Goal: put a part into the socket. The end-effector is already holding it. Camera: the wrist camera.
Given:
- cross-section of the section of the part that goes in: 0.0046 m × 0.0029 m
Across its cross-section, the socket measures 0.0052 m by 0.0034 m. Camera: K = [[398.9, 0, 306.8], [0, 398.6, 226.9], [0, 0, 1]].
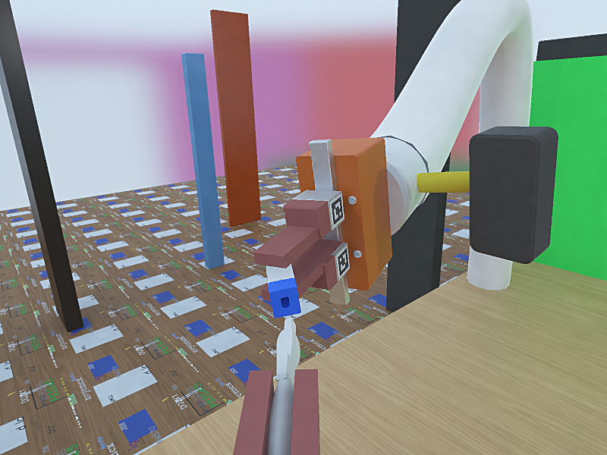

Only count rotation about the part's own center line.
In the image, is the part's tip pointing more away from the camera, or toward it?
away
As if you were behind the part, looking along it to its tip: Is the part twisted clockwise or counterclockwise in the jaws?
counterclockwise
